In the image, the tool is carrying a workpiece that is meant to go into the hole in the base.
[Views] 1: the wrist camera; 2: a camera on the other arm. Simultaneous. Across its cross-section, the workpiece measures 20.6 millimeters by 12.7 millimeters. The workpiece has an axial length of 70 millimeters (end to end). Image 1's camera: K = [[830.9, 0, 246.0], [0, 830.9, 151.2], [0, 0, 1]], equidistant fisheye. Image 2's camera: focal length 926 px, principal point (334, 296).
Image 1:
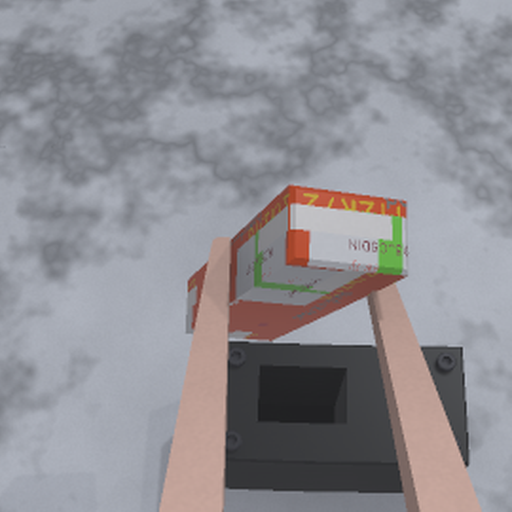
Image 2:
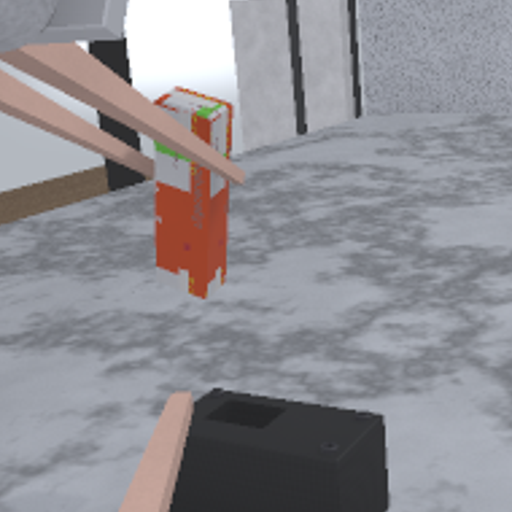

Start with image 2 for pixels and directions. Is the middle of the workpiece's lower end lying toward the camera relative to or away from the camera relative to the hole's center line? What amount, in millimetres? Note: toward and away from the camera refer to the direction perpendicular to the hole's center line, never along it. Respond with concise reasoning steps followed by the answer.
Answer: Image 2: leading end at (190, 283), hole at (245, 413)
Image 1: leading end at (228, 311), hole at (302, 394)
Let g be the gap along the axis, d the offset away from image 2's camera, and s the offset to the right in image 2
s ≈ -13.6 mm
In image 2 it looks 47.8 mm out along the axis: 0.91 g + 0.42 d + 0.01 s = 47.8
In image 1 it looks -20.5 mm across the axis (right is positive): -0.71 d + 0.7 s = -20.5
Solving: g = 45.5 mm, d = 15.5 mm
Answer: 15.5 mm away
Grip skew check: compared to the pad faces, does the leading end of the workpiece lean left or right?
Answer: left
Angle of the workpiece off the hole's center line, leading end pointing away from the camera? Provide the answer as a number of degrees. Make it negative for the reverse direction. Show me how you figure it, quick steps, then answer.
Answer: If it were straight, the workpiece would be seen about 74° from end-on
It's seen about 53° from end-on
Its top leans 74 - 53 = 21° toward the camera, so its leading end points away from the camera
Answer: 21
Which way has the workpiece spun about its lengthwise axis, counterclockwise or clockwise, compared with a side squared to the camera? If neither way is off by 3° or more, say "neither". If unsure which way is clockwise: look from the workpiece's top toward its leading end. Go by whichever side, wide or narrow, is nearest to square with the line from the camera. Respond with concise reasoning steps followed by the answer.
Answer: Across its leading end, its midline runs from (168, 274) to (213, 291)
Square to the camera, that would run from (163, 282) to (217, 283)
So it's rolled about 31° clockwise
Answer: clockwise
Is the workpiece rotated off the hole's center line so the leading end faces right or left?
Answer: left
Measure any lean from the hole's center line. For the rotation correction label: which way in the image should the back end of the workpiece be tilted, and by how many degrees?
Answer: Left, 7°
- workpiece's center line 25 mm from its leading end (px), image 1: (262, 289)
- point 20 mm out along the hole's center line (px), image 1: (307, 369)
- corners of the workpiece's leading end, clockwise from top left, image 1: (190, 284), (268, 292), (266, 337), (188, 330)
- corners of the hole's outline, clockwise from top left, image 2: (202, 418), (229, 399), (287, 408), (262, 428)
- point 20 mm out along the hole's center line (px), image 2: (239, 361)
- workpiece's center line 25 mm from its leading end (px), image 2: (191, 223)
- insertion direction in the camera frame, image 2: [0.07, 0.95, 0.31]
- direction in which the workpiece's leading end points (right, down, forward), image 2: [-0.11, 0.79, 0.60]
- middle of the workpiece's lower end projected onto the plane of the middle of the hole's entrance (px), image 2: (205, 401)
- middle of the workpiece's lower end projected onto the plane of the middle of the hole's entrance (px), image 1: (232, 377)
